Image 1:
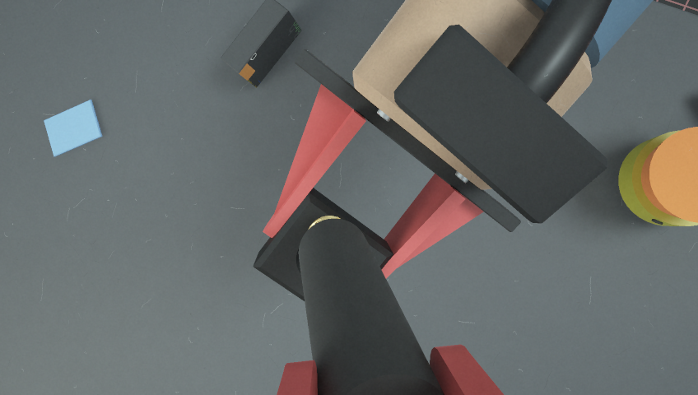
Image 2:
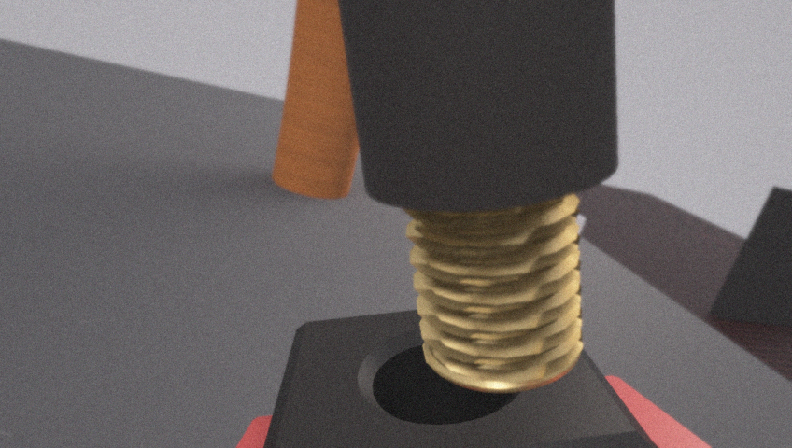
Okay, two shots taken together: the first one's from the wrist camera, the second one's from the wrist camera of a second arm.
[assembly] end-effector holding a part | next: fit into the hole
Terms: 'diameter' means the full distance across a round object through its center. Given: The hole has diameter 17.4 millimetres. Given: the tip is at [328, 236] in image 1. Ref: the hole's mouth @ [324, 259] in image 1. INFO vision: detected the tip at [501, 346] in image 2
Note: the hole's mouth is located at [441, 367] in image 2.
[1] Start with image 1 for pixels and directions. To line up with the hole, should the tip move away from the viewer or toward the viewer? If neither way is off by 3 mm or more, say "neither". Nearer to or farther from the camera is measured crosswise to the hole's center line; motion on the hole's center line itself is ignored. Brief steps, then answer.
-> Image 1: tip at [328, 236], hole at [324, 259]
Image 2: tip at [501, 346], hole at [441, 367]
Let g be the gap along the axis, d the offset away from image 1's camera, and s the offset to the right in image 1
s ≈ 2.3 mm
In image 1 it looks -7.7 mm out along the axis: 0.32 g + 0.95 d - 0.02 s = -7.7
In image 2 it looks 1.7 mm out along the axis: 0.84 g + 0.38 d - 0.39 s = 1.7
Solving: g = 7.9 mm, d = -10.7 mm
Final answer: Away

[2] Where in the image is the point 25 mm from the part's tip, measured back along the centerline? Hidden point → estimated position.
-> [335, 259]

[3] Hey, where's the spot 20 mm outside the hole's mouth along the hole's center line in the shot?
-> [325, 278]

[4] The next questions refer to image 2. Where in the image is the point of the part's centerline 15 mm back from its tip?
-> [488, 205]

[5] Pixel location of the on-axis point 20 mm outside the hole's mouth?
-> [428, 212]

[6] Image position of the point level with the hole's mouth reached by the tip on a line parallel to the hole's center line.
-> [503, 413]

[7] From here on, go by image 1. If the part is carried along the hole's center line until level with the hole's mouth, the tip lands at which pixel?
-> [328, 230]

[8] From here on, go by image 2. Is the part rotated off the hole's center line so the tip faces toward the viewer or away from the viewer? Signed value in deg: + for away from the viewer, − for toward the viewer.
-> +2

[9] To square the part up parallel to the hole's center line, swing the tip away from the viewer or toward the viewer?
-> Toward

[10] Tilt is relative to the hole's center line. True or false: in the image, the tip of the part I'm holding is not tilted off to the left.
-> True
